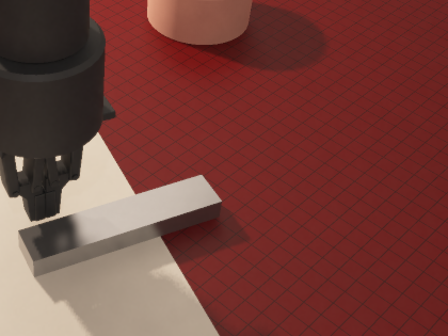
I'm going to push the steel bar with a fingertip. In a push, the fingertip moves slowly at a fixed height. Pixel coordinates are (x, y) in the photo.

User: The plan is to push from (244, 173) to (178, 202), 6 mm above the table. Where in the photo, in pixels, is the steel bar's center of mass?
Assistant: (122, 223)

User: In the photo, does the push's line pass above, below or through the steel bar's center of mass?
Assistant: Through it

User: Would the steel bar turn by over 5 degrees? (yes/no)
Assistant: no
